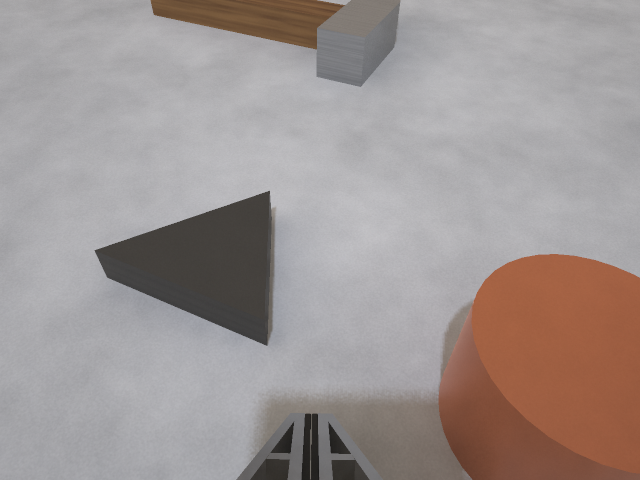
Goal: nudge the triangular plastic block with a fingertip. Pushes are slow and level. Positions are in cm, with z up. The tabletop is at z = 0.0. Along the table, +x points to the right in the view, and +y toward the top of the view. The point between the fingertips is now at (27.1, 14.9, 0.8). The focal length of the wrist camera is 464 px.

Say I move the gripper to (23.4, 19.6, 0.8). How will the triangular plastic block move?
It slides, and turns counterclockwise by about 15° (seen from above).

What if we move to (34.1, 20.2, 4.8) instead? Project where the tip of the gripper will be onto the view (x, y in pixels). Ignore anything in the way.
(552, 196)

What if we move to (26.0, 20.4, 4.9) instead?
(278, 186)
